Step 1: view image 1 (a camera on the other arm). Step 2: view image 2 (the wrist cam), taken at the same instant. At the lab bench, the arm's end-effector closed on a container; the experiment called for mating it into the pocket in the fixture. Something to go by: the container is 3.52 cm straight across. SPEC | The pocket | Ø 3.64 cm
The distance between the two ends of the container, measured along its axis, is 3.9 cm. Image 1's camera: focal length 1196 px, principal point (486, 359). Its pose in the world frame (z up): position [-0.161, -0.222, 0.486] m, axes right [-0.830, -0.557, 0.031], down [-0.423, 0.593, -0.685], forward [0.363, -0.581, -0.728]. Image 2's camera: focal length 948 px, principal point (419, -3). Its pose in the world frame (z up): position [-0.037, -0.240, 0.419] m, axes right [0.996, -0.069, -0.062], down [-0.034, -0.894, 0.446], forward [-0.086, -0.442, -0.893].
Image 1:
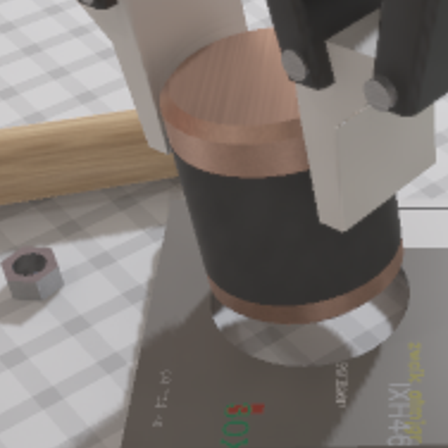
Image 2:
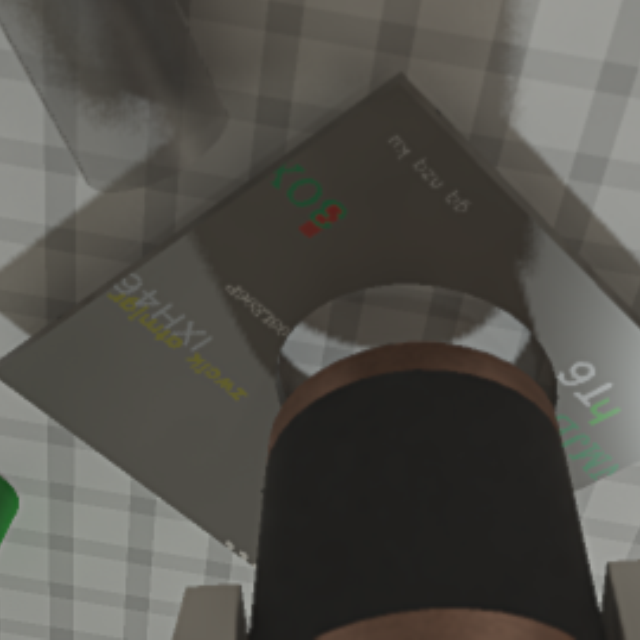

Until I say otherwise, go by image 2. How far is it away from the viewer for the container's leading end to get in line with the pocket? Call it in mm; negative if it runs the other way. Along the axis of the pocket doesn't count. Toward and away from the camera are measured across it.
-0.2
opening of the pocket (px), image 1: (311, 294)
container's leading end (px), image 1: (308, 268)
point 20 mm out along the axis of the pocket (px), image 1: (302, 209)
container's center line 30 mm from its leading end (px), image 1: (278, 124)
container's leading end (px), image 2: (414, 434)
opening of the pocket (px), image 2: (415, 392)
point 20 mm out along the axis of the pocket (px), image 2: (403, 541)
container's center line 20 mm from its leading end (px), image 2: (423, 599)
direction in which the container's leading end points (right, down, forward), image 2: [-0.05, -0.45, 0.89]
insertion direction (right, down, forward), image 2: [0.06, -0.45, 0.89]
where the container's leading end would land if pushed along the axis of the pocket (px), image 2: (417, 393)
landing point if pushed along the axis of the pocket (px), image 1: (310, 292)
